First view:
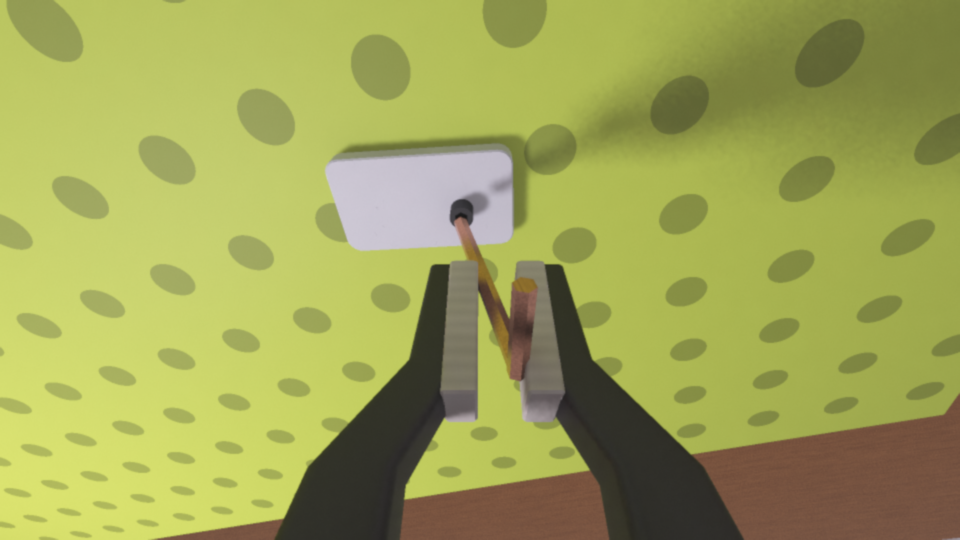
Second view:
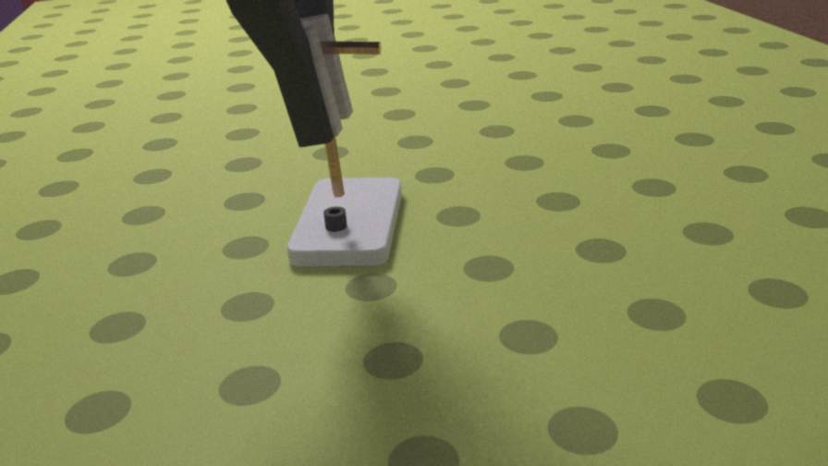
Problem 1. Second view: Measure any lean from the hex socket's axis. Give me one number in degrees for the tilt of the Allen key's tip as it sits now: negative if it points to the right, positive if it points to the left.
-2°
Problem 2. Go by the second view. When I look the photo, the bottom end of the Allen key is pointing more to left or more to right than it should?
right
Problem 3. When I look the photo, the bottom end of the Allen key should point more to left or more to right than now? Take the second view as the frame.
left
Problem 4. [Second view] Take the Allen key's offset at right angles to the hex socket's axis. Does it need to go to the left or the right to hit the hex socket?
left
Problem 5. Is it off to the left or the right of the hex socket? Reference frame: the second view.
right
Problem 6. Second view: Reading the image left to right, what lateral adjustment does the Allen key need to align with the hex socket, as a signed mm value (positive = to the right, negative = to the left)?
-2 mm
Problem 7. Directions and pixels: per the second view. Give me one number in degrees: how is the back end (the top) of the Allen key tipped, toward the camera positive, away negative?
+13°
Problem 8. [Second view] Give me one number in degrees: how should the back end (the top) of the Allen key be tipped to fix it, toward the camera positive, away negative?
-13°
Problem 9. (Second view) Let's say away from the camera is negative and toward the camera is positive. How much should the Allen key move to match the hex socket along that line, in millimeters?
-1 mm
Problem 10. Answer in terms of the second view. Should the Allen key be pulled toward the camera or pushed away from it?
pushed
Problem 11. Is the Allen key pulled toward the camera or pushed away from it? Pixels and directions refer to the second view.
pulled
